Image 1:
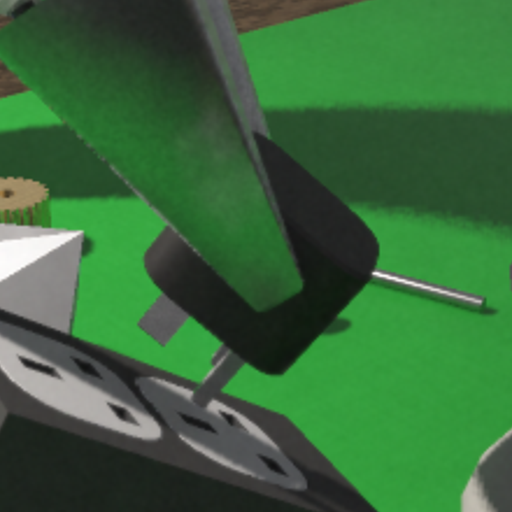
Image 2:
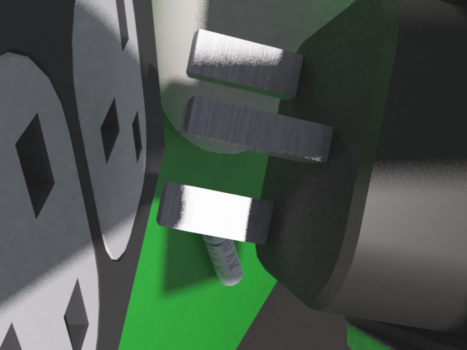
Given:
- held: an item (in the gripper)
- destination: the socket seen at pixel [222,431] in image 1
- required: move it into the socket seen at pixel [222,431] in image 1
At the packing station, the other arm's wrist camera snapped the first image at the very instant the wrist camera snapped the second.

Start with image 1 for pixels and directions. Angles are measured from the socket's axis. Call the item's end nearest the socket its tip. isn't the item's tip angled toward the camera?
no
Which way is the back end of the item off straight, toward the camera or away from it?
Toward the camera, by 11°.
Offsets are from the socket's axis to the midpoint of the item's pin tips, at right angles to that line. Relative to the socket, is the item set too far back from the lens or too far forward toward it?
Too far forward toward the lens, 4.9 mm.
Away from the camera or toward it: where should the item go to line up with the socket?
Away from it
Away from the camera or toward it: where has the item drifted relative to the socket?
Toward it
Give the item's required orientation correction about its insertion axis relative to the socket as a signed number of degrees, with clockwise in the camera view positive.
-34°
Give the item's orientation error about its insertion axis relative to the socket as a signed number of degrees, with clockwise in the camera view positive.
34°
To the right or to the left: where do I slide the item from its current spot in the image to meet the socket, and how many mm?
To the right, 18.1 mm
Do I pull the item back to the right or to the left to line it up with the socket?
right
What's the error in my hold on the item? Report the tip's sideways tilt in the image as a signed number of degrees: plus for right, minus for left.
-11°
